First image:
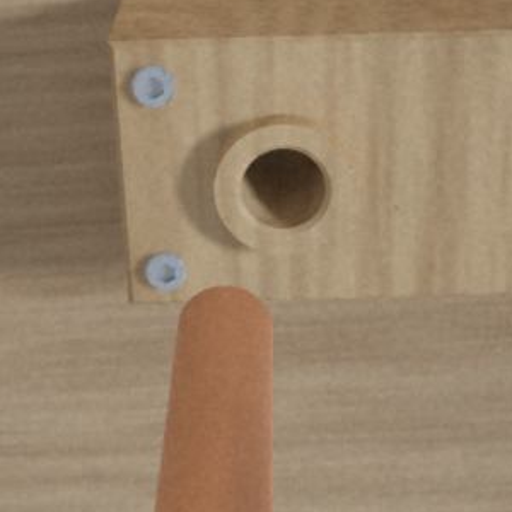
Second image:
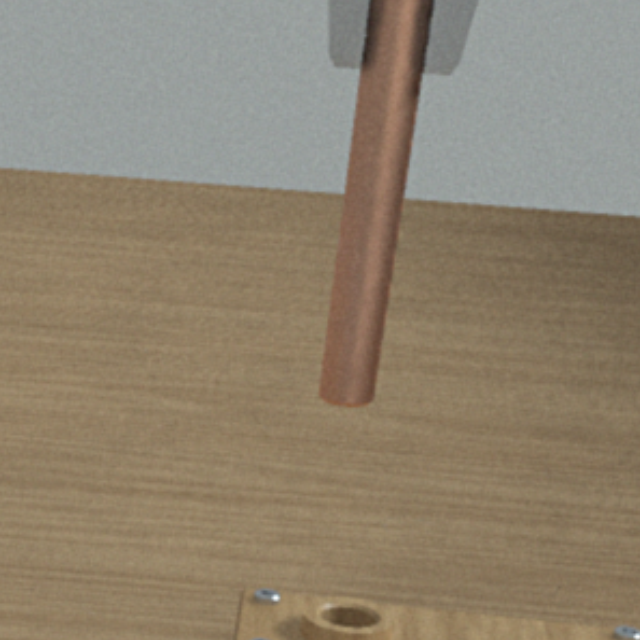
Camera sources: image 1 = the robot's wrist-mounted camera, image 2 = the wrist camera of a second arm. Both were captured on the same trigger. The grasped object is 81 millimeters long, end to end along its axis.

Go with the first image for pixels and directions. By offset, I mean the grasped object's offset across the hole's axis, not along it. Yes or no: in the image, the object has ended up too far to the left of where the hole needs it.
Yes
